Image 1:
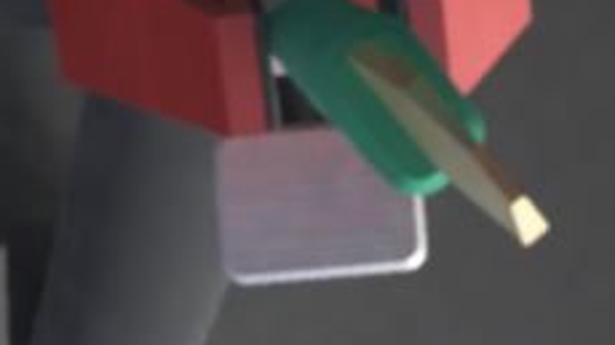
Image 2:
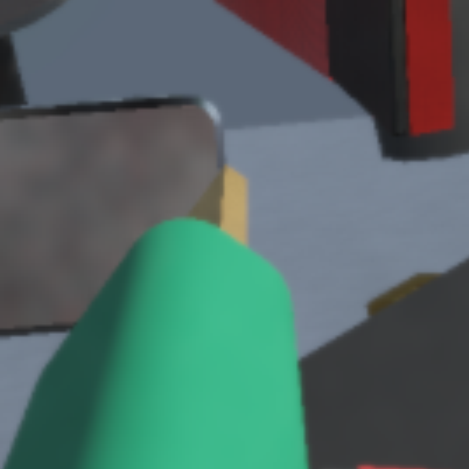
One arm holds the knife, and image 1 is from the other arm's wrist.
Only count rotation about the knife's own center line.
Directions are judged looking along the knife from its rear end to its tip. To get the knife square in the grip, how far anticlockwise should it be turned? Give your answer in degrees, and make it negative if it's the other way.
+32
